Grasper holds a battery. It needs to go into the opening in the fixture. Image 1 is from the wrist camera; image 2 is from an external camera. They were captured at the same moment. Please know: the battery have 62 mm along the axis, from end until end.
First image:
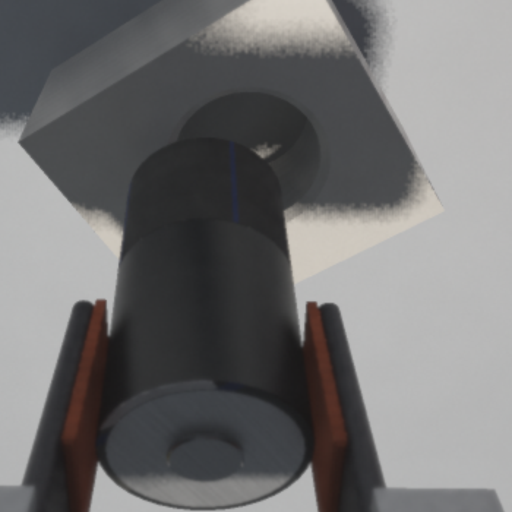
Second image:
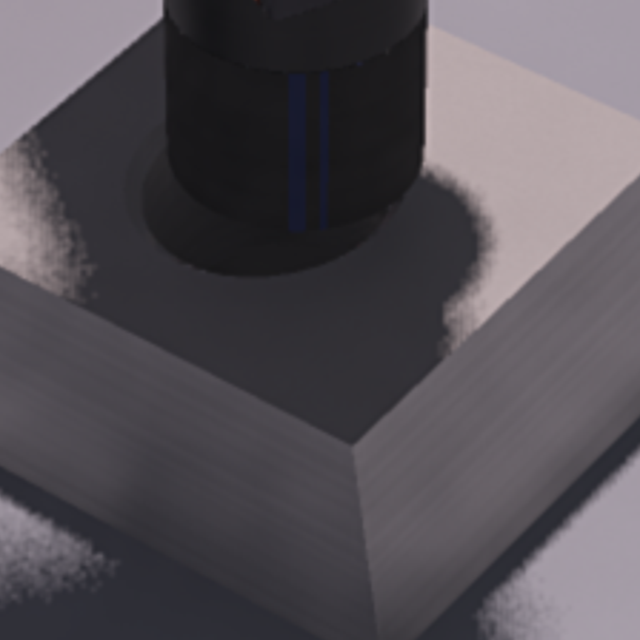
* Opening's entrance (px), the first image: (247, 163)
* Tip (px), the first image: (204, 200)
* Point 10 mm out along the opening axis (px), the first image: (249, 186)
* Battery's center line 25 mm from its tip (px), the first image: (205, 282)
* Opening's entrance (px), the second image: (266, 178)
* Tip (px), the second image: (296, 150)
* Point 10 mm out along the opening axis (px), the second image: (258, 121)
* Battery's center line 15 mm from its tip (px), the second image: (296, 58)
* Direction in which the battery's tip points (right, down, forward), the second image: [-0.05, 0.73, 0.69]
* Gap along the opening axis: 12 mm
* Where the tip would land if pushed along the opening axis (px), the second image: (305, 219)
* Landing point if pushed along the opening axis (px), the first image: (205, 171)
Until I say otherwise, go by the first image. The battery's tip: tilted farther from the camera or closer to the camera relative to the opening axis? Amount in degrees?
6.3° closer
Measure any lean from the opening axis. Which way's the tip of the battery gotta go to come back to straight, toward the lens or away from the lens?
Away
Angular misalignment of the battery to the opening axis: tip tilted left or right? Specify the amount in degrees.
0.0°
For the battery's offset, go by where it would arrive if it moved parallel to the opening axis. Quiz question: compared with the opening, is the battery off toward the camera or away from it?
Away from it
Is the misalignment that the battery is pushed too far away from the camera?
Yes
